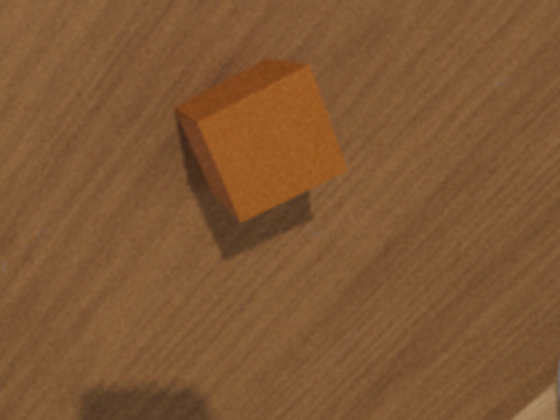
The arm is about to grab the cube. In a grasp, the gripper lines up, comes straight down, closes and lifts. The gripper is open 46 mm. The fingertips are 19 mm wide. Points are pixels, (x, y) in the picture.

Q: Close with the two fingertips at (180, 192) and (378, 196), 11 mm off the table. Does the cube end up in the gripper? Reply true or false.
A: false
